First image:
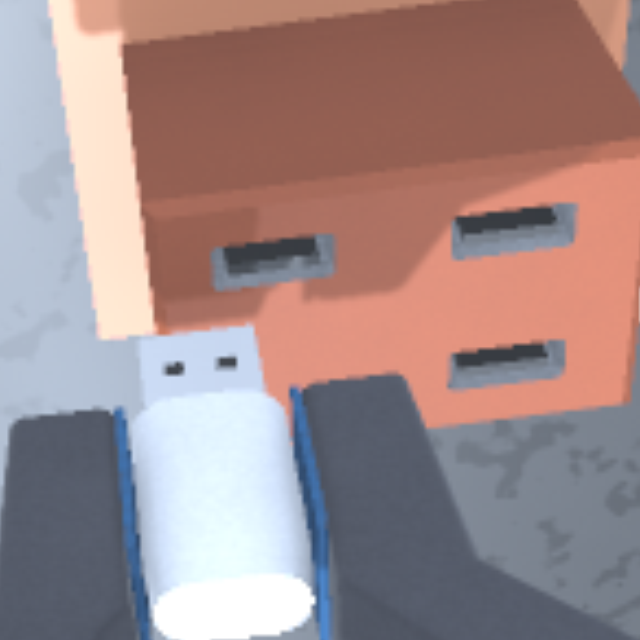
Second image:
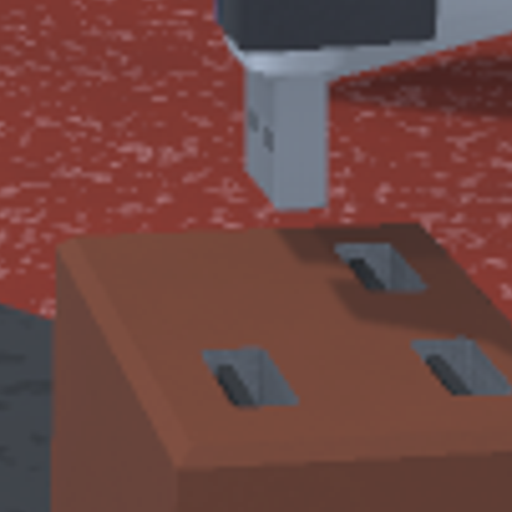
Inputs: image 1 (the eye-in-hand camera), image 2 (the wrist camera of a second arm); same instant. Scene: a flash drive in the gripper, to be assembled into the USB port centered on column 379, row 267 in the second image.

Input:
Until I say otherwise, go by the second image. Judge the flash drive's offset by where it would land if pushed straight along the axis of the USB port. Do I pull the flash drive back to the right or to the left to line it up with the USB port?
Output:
right

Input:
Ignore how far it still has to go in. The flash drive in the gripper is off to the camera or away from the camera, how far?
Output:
Away from the camera, 7 mm.
